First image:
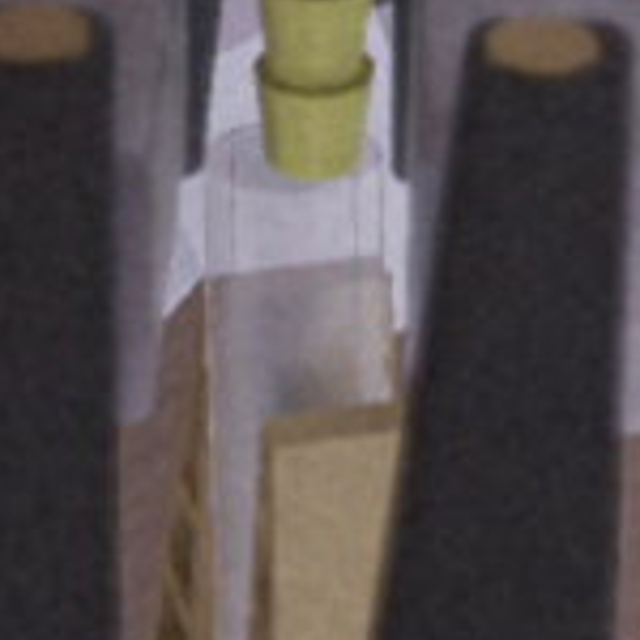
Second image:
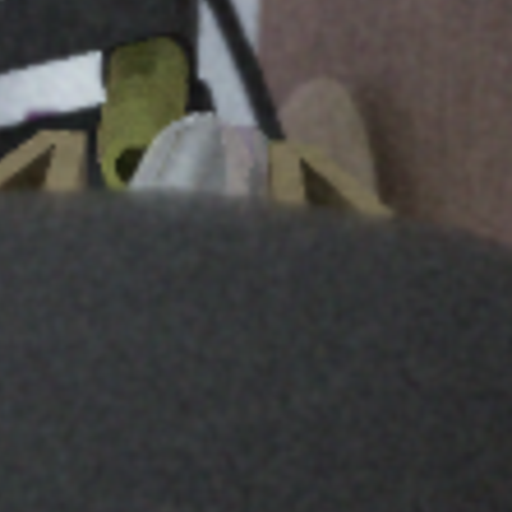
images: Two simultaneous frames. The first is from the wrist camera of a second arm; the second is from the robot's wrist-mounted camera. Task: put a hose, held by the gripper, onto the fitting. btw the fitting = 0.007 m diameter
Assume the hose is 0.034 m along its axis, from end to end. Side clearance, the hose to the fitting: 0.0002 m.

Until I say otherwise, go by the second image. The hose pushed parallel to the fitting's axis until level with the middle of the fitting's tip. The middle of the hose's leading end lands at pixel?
[212, 167]
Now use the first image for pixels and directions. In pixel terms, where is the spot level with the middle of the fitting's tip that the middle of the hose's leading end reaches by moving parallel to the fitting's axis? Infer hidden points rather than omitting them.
[293, 108]
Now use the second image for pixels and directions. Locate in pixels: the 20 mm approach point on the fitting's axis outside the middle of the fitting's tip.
[126, 269]
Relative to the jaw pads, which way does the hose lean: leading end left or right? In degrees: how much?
Hard to tell from this view: probably between 9 degrees left and 19 degrees right. A closer look or another angle would help.
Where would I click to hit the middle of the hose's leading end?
[212, 181]
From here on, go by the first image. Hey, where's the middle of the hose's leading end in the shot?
[292, 151]
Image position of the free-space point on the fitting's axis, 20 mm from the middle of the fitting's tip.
[306, 452]
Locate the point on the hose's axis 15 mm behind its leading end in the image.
[297, 384]
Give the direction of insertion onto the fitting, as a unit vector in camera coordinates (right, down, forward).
[0.03, -0.94, -0.33]
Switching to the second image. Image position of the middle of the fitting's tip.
[137, 167]
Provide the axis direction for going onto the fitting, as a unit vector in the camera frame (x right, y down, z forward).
[0.12, -0.39, 0.91]
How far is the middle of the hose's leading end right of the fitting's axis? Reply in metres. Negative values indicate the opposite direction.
0.0057
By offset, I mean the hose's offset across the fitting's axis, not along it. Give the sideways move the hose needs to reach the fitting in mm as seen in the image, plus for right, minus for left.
-5.7 mm
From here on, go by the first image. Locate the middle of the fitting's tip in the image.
[312, 157]
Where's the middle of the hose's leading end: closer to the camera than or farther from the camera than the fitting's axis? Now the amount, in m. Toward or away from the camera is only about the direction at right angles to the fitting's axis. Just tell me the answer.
Farther, 0.0056 m
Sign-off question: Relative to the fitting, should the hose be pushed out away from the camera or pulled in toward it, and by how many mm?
In toward the camera, 5.6 mm
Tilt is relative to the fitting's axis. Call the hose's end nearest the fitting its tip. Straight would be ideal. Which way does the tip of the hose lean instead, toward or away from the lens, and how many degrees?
Away from the lens, 7°
